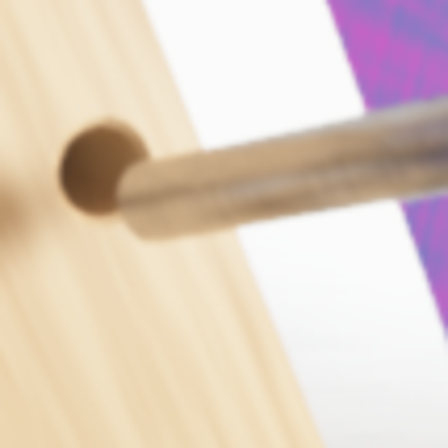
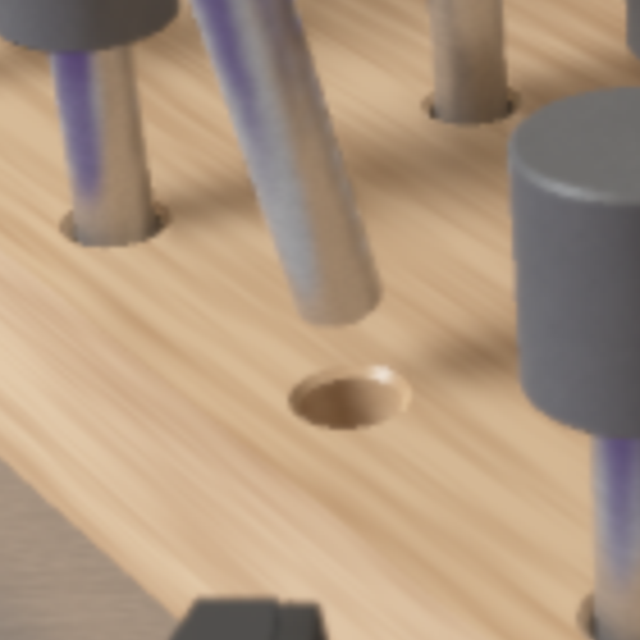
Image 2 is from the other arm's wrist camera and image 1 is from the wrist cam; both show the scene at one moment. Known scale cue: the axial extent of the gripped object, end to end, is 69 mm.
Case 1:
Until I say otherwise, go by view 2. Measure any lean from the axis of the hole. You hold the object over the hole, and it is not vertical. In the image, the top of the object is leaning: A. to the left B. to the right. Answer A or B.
A
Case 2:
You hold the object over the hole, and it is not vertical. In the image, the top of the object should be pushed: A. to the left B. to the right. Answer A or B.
B
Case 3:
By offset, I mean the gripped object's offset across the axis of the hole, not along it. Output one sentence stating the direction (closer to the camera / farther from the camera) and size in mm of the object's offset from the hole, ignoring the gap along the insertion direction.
The object is 3 mm farther from the camera.
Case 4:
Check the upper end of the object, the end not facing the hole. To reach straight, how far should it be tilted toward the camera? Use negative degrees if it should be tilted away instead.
-11°
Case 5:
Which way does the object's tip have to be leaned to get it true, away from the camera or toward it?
Toward
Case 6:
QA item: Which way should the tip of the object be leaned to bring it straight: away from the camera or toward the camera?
The tip should be leaned 11° toward the camera.
